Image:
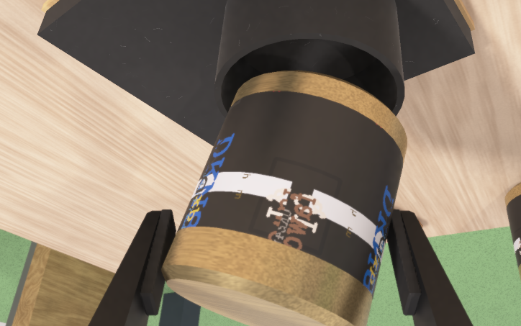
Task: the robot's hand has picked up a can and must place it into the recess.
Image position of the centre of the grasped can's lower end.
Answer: (319, 123)
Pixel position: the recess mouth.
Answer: (308, 101)
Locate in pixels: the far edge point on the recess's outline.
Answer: (308, 146)
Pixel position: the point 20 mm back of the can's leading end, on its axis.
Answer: (296, 194)
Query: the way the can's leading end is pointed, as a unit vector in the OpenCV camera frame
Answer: [0.30, -0.85, 0.43]
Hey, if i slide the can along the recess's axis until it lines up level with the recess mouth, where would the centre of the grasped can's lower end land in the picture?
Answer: (320, 98)
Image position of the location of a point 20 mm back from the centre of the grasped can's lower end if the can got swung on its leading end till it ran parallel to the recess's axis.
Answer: (319, 195)
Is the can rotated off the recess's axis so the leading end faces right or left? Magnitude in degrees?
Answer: 15 degrees right
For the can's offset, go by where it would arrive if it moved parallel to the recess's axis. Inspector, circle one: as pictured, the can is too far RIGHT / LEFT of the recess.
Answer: Right
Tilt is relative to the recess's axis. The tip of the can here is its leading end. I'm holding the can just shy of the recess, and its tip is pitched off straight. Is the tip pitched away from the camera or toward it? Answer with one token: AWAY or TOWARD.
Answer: TOWARD
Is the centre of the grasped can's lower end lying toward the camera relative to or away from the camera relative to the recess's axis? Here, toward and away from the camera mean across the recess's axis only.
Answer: toward
